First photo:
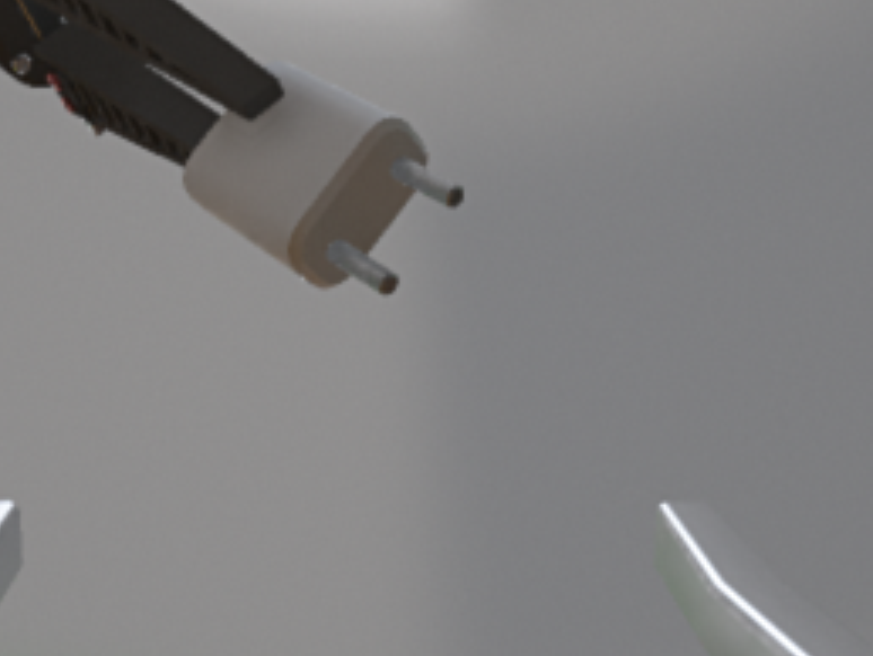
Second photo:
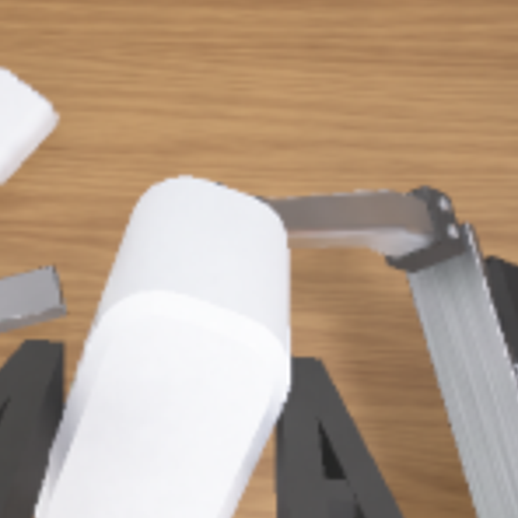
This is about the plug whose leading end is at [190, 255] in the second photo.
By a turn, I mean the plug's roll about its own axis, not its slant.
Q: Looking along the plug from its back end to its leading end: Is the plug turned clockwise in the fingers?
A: yes
